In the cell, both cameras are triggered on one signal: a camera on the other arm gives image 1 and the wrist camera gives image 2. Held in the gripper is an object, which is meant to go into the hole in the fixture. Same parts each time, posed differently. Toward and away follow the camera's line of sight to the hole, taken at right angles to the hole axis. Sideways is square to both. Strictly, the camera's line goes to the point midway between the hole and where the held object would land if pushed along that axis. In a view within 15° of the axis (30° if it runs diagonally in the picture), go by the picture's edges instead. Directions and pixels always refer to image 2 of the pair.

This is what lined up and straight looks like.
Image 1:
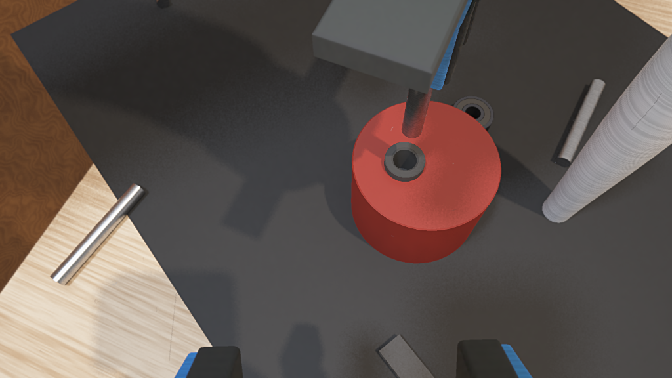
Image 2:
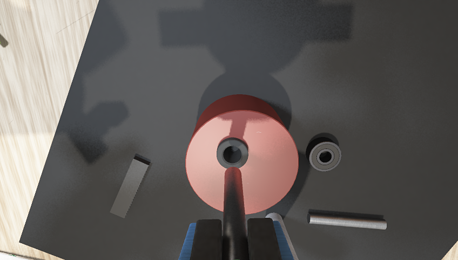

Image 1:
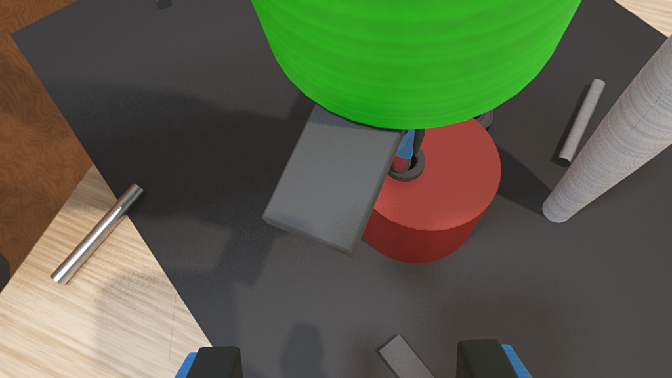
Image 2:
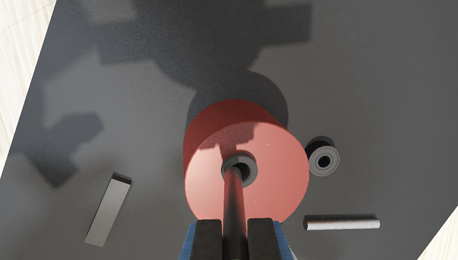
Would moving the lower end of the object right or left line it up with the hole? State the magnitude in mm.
4 mm right

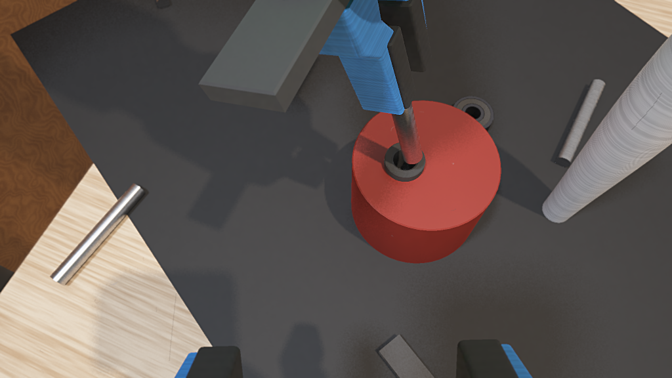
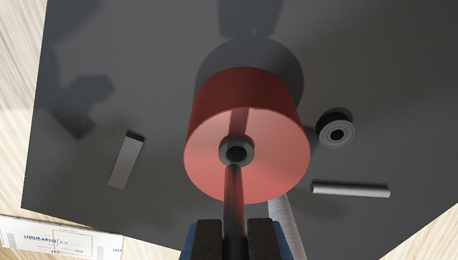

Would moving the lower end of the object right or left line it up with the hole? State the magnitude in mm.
2 mm right

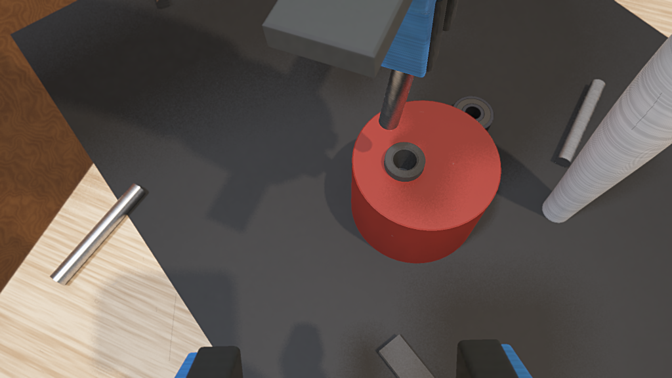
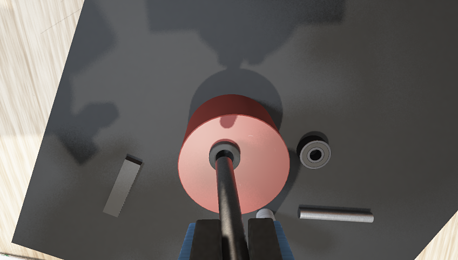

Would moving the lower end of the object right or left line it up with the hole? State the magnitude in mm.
1 mm right

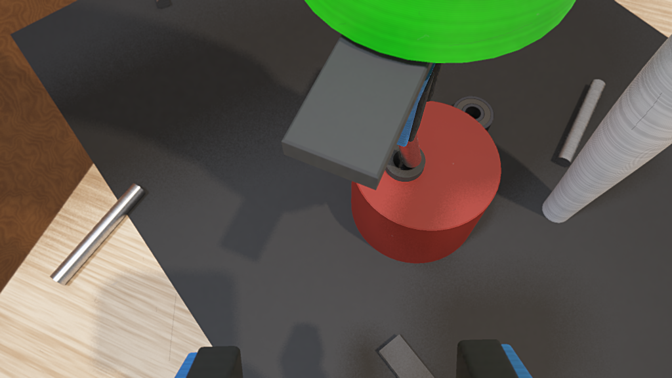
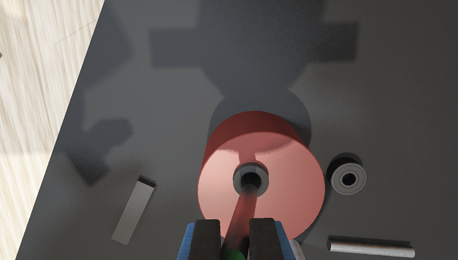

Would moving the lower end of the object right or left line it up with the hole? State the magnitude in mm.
1 mm right
